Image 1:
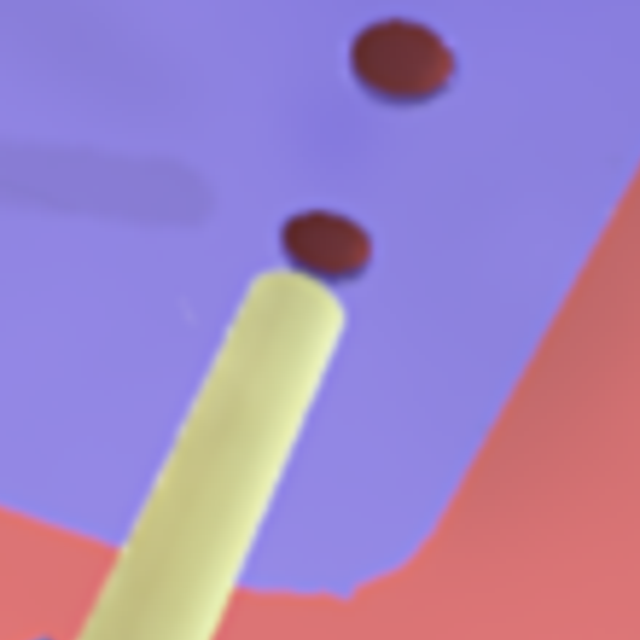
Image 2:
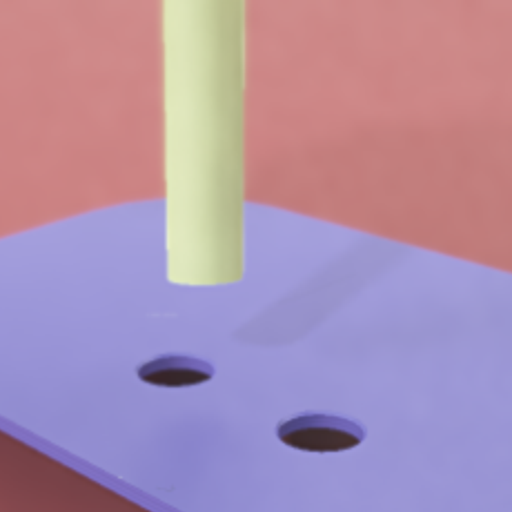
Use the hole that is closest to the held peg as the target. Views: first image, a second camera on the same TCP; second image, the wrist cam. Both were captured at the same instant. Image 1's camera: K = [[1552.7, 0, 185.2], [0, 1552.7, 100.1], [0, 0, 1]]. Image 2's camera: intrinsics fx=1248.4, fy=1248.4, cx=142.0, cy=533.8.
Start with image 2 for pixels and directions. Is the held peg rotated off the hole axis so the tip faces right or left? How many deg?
1° left
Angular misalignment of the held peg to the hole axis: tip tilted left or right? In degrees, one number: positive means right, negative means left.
-1
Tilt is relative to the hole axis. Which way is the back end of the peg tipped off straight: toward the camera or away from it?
The back end is tipped away from the camera.
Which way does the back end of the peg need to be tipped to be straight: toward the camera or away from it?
The back end needs to be tipped toward the camera.
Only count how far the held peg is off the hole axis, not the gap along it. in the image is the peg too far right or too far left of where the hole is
too far right
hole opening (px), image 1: [324, 249]
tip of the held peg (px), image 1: [295, 306]
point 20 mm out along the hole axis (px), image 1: [281, 428]
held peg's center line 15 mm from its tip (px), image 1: [227, 458]
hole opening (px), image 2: [176, 369]
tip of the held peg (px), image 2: [205, 277]
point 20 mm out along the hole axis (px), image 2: [171, 181]
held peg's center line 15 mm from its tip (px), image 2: [204, 121]
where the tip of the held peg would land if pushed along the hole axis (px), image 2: [206, 373]
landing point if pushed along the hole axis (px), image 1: [318, 218]
